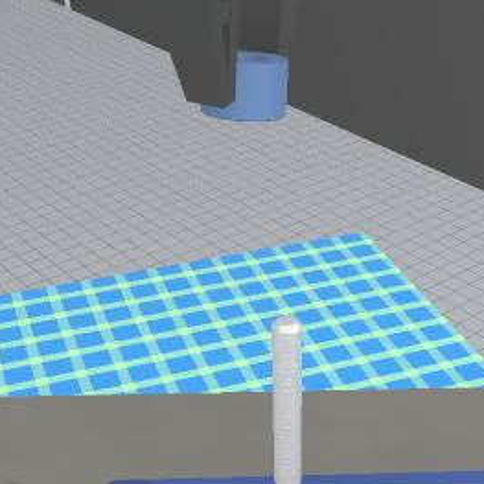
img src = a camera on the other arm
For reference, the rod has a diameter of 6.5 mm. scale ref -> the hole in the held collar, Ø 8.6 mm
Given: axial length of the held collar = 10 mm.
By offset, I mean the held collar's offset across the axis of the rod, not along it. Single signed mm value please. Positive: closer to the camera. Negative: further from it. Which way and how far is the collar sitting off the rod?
-5
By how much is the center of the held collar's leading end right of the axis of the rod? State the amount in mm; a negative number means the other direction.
-8
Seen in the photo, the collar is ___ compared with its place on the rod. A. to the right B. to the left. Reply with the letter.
B
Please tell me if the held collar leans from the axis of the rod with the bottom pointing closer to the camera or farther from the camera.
Closer
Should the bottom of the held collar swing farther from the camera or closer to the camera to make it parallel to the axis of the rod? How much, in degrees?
10° farther
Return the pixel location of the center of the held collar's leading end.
(243, 113)
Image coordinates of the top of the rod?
(286, 320)
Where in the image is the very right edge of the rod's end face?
(296, 320)
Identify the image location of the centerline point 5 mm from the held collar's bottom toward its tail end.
(243, 85)
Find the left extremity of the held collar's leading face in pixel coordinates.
(200, 110)
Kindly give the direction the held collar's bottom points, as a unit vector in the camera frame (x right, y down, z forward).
[-0.07, 0.87, 0.49]
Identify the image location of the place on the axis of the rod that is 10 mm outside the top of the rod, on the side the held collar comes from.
(286, 280)
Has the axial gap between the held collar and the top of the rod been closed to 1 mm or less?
No
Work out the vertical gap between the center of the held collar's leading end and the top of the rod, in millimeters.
44
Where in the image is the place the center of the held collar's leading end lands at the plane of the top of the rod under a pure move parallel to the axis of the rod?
(250, 310)
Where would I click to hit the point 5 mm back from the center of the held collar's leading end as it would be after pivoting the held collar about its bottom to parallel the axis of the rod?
(242, 86)
